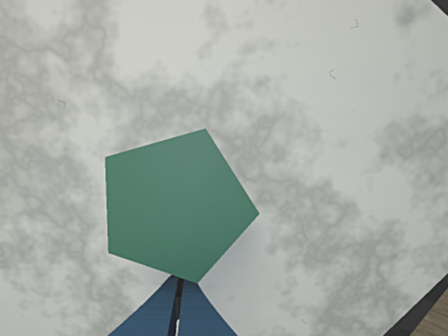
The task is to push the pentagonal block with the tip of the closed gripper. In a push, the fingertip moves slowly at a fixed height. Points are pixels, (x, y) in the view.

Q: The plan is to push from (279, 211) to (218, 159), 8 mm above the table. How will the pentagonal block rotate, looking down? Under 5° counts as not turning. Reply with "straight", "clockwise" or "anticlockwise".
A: anticlockwise
